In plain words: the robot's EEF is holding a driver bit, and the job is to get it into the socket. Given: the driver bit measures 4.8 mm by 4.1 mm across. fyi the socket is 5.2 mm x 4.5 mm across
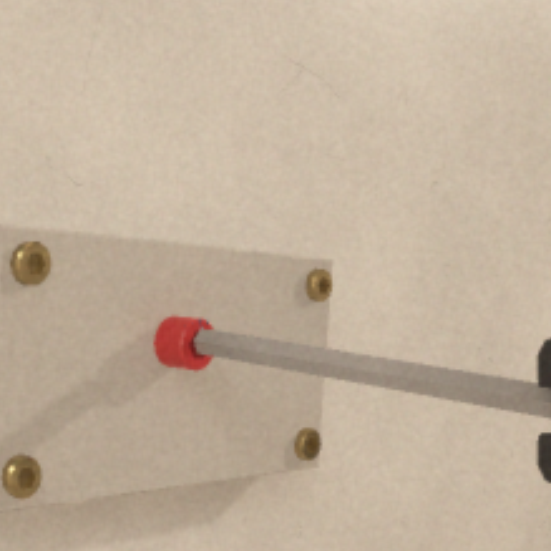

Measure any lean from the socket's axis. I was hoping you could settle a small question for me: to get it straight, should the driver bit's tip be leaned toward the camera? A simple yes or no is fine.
Yes

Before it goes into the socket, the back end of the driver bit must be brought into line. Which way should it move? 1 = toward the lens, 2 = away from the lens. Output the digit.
2

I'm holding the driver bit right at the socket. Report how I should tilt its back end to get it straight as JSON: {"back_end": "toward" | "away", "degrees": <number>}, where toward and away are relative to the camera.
{"back_end": "away", "degrees": 2.2}

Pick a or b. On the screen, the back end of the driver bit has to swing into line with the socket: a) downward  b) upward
b

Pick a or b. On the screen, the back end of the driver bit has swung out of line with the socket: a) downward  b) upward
a

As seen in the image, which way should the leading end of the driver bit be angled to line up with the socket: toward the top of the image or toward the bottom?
bottom

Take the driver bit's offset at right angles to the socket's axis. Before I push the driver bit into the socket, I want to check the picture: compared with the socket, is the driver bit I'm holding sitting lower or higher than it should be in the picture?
higher

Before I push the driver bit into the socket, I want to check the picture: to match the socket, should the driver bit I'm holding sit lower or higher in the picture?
lower

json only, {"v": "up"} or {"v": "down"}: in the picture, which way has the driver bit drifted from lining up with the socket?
{"v": "up"}
